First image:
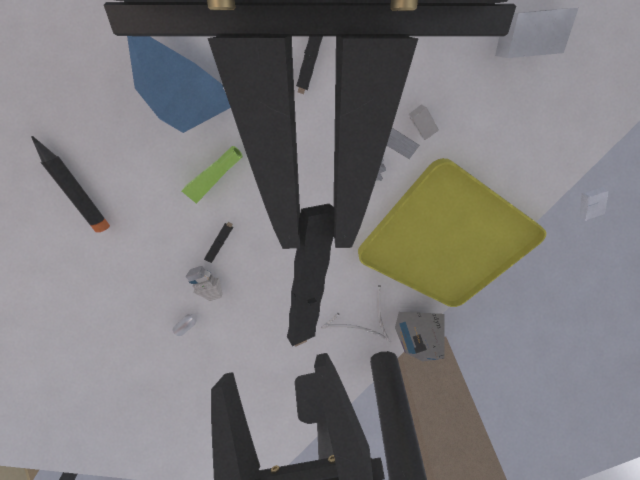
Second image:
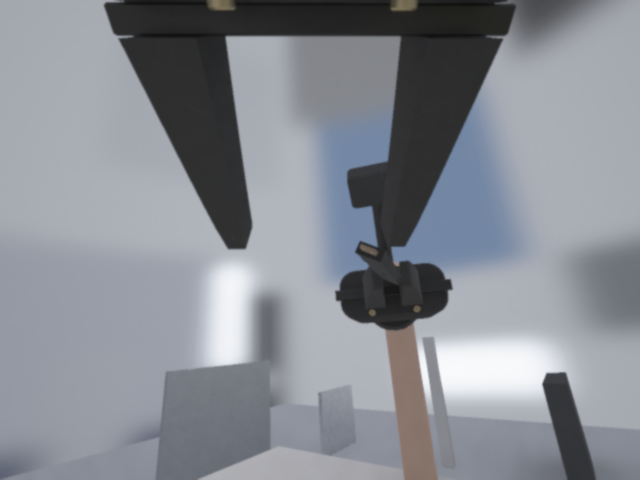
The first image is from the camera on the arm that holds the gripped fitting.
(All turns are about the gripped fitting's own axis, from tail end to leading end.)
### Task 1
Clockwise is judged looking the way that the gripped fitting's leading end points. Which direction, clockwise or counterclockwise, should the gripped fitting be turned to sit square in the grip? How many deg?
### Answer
30° clockwise
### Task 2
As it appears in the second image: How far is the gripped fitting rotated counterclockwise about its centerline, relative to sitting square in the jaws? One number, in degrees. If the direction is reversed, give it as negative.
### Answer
-30
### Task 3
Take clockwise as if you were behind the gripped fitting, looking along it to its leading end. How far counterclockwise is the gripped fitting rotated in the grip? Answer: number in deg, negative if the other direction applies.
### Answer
+30
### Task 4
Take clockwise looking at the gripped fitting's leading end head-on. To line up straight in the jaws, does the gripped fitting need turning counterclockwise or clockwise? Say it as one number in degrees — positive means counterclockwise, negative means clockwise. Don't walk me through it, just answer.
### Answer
+30
